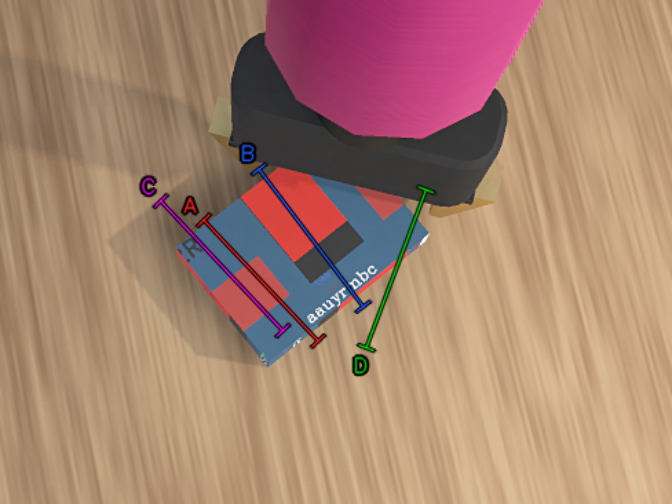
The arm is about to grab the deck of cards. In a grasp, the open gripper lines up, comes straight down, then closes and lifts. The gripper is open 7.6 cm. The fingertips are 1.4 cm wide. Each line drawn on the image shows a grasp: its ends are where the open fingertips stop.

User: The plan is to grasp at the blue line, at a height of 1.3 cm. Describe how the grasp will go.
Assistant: It's held firmly, and lifts cleanly.
